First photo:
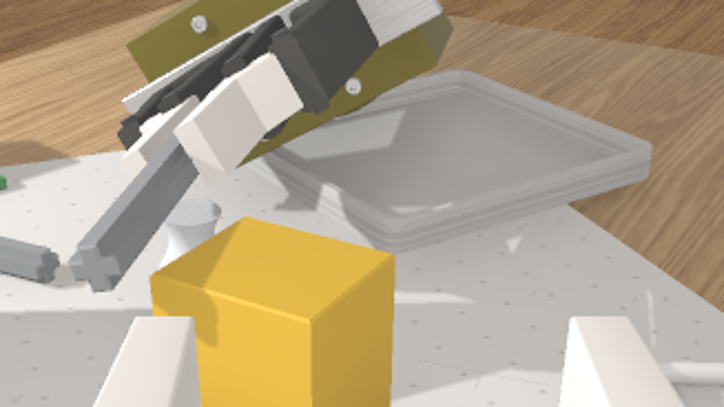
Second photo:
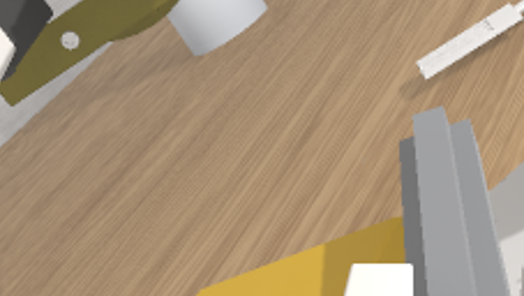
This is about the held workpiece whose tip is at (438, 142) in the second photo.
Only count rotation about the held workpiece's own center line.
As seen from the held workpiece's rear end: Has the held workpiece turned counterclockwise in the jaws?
yes

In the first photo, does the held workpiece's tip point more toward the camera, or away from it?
toward
